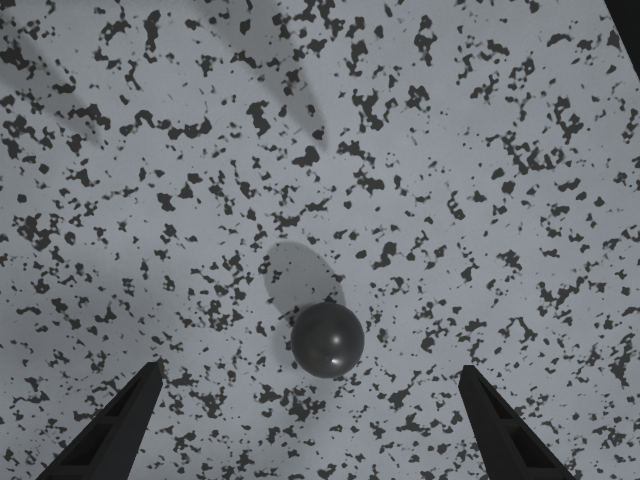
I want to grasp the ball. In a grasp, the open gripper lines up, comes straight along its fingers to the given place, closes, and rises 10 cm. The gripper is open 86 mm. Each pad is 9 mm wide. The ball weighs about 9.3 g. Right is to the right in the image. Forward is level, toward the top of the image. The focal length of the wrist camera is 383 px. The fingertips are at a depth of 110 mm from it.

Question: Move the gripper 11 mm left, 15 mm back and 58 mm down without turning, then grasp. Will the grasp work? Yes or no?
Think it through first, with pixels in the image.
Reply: Open fingertips: [189, 328] and [384, 330]
Their height above the table: 6 mm
Way in: clear.
The fingers overlap it by 24 mm from their tips.
Width at the pads: 30 mm
Once gripped, the pads press on it head-on.
Weight: about 9.3 g
Center of mass: [327, 339]
The pads can hold that.
Answer: Yes

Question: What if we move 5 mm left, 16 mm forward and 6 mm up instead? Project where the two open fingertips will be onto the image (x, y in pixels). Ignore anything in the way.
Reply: [124, 331] and [455, 334]
